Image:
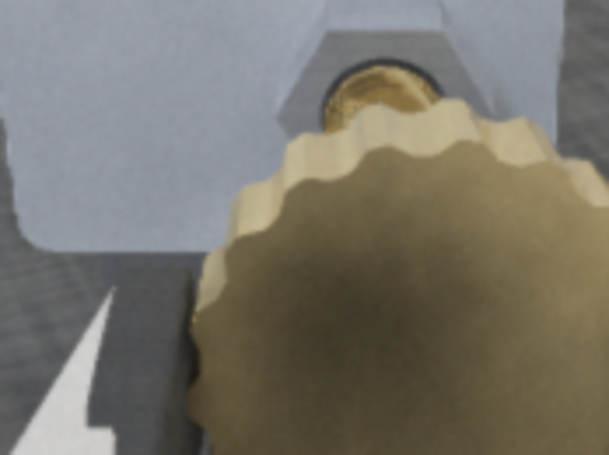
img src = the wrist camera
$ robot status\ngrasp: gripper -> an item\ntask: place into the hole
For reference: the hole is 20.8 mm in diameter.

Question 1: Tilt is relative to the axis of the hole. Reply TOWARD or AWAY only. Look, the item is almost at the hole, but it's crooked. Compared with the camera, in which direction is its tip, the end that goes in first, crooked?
AWAY
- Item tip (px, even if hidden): (385, 126)
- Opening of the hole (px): (385, 117)
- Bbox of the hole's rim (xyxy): [320, 58, 449, 173]
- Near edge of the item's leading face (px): (384, 70)
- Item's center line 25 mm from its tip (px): (393, 167)
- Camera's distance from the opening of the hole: 25.7 cm
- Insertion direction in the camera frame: [-0.01, -0.55, 0.84]
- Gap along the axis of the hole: 3.2 mm
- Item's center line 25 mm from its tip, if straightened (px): (385, 206)
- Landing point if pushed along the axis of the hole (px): (385, 117)
